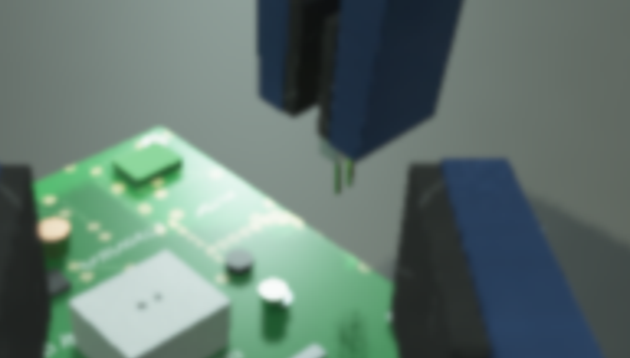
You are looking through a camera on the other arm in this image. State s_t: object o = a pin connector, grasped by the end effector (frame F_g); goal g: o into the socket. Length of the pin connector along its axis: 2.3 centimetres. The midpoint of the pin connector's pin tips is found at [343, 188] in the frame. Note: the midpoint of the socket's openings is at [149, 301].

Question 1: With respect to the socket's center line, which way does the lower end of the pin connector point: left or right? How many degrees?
3 degrees right
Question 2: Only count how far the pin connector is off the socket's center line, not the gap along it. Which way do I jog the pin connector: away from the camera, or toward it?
toward
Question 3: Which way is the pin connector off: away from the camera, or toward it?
away
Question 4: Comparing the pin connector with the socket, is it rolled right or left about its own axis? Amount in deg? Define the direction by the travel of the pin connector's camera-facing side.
Hard to tell from this view: probably between 19 degrees left and 25 degrees right. A closer look or another angle would help.
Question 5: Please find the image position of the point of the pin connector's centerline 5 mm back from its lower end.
[344, 161]
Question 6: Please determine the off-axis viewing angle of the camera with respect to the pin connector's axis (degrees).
51
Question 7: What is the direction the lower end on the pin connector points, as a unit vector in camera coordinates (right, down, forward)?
[0.05, 0.81, 0.58]
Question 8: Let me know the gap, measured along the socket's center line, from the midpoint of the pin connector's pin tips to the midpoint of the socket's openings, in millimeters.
2
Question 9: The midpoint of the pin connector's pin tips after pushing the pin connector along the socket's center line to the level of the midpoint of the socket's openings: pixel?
[342, 198]
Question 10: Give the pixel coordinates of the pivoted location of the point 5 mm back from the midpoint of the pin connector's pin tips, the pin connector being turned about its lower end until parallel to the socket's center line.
[345, 161]
